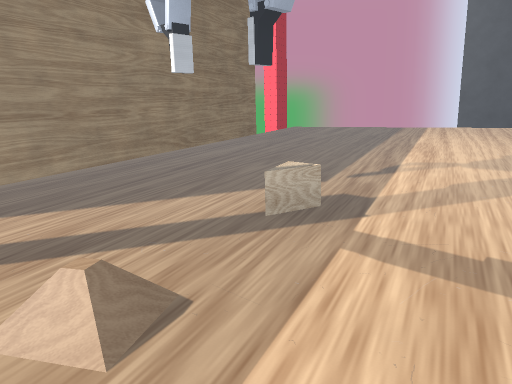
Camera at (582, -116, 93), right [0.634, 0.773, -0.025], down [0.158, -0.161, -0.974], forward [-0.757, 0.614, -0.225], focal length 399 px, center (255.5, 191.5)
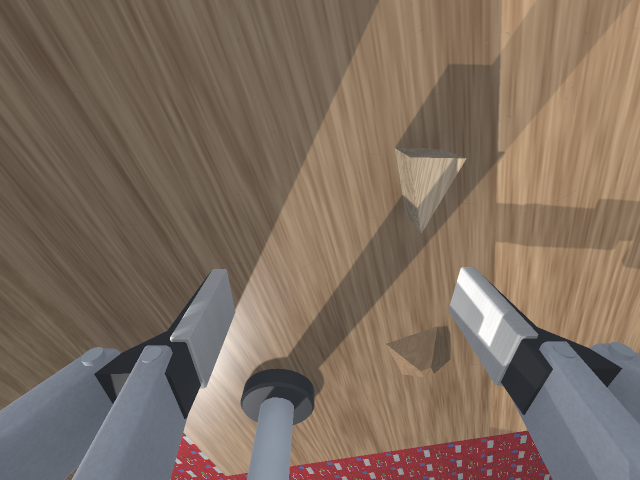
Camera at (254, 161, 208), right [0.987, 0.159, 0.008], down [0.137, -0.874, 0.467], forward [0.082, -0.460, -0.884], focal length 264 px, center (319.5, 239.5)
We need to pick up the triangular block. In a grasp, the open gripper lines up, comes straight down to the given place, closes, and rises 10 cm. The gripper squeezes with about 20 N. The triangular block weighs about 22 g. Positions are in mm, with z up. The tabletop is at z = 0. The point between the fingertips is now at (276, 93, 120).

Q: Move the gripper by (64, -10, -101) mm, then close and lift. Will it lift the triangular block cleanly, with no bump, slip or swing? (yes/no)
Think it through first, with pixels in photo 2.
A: Open fingertips: (350, 230) and (467, 229)
Their height above the table: 20 mm
Way in: clear.
The fingers overlap it by 17 mm from their tips.
Width at the pads: 3 mm
Once gripped, the pads press on it about 20° from head-on.
Weight: about 22 g
Center of mass: (422, 178), 33 mm horizontally from the middle of where it's gripped
The pads can hold that.
Answer: yes
